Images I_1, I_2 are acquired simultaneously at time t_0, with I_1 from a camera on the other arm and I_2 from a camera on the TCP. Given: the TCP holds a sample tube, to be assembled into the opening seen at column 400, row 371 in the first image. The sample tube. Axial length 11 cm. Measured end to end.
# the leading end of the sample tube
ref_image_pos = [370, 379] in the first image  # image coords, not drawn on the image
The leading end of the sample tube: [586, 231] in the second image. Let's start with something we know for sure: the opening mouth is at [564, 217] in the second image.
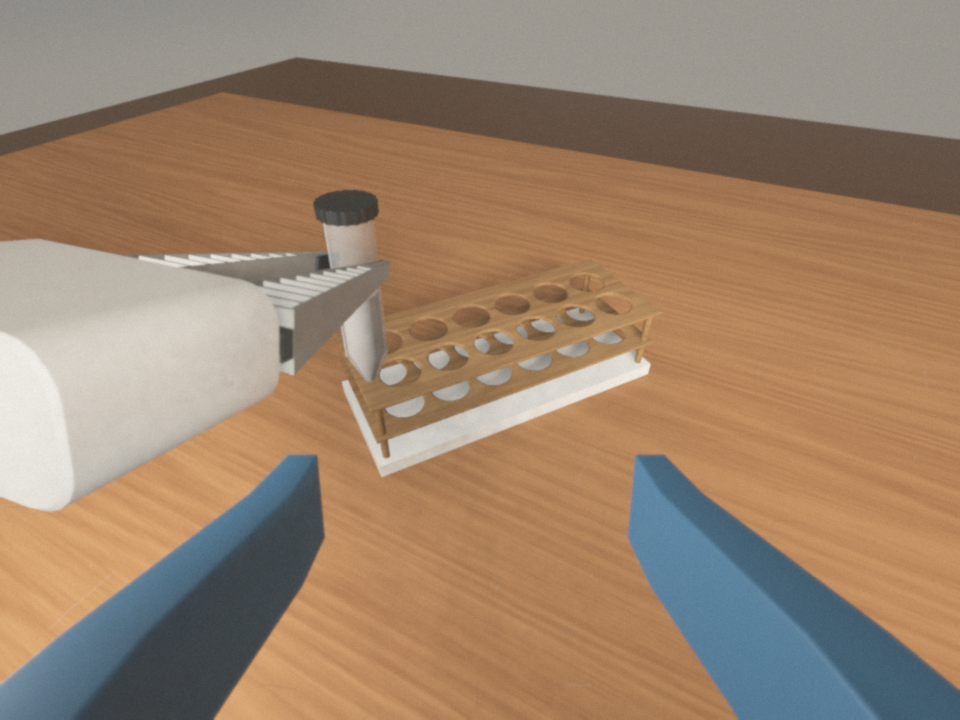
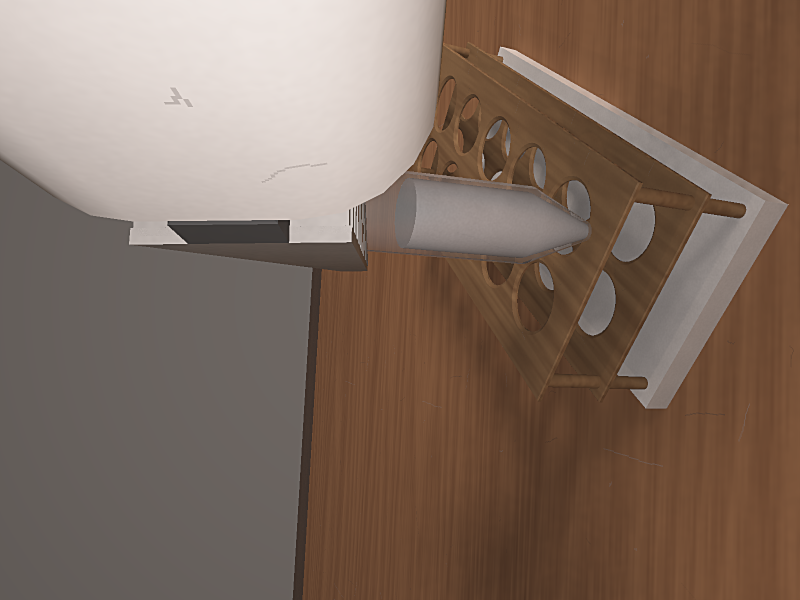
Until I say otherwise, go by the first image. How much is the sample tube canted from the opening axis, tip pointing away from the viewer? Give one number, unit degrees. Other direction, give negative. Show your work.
If it were straight, the sample tube would be seen about 48° from end-on
It's seen about 51° from end-on
Its back end leans 51 - 48 = 3° away from the viewer, so its tip points toward the viewer
Final answer: -3
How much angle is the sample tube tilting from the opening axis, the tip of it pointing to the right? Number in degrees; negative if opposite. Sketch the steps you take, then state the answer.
Tip at [370, 379]
50 mm back along its center line: [360, 308]
If it were straight, that would be at [358, 311]
The difference has a component of 2.7 px to the right
At about 1.89 px/mm, that's 2.7 / 1.89 = 1.4 mm
Its back end leans asin(1.4 / 50) = 2° that way, so its tip points to the left
Final answer: -2
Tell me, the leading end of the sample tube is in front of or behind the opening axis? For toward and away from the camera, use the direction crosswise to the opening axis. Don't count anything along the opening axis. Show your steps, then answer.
The first image: tip at [370, 379], opening at [400, 371]
The second image: tip at [586, 231], opening at [564, 217]
Let g be the gap along the axis, d the offset away from the first image's camera, and s the offset to the right in the first image
s ≈ -18.4 mm
In the first image it looks -2.5 mm out along the axis: 0.75 g + 0.66 d + 0.02 s = -2.5
In the second image it looks 3.5 mm across the axis (down is positive): 0.82 d - 0.57 s = 3.5
Solving: g = 4.7 mm, d = -8.5 mm
Final answer: in front
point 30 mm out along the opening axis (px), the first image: [395, 333]
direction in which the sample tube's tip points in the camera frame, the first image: [-0.01, 0.80, 0.60]
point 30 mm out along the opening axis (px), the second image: [488, 206]
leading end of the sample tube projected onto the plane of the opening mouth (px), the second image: [598, 233]
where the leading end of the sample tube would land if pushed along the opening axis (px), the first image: [371, 385]
